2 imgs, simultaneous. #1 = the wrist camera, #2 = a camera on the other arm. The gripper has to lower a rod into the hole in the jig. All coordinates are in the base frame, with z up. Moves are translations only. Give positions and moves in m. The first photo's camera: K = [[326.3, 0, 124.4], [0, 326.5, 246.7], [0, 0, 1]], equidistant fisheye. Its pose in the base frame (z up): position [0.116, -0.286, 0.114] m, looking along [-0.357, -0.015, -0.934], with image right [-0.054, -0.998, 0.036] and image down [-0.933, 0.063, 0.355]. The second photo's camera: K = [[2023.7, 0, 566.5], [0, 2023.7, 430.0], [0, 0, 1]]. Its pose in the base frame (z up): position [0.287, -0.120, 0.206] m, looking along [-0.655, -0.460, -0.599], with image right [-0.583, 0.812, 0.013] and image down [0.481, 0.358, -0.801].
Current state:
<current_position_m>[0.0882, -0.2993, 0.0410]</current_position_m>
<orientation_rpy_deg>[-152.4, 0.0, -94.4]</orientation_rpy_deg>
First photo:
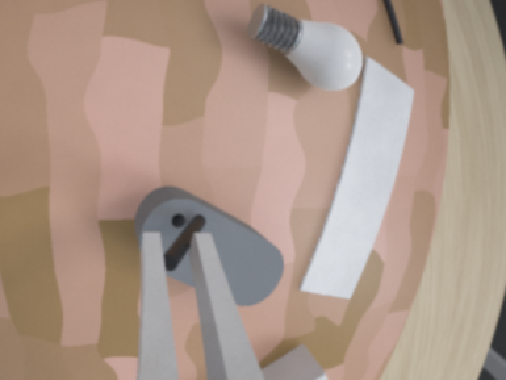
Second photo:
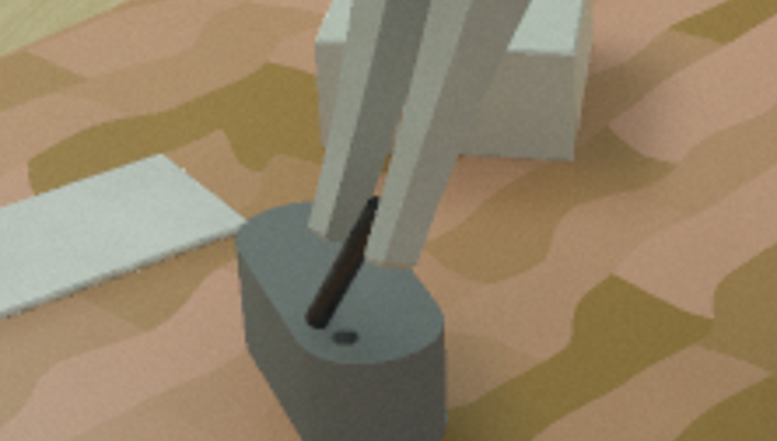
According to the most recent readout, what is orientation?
[-152.4, 0.0, -94.4]
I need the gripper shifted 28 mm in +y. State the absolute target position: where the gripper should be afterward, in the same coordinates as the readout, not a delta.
[0.0882, -0.2713, 0.0410]
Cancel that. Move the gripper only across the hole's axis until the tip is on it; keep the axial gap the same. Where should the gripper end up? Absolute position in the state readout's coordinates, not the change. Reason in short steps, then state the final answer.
Now at [0.0882, -0.2993, 0.0410]
Move by [0.0000, 0.0060, 0.0000]
x: 0.0882 + 0.0000 = 0.0882
y: -0.2993 + 0.0060 = -0.2933
z: 0.0410 + 0.0000 = 0.0410
So: [0.0882, -0.2933, 0.0410]
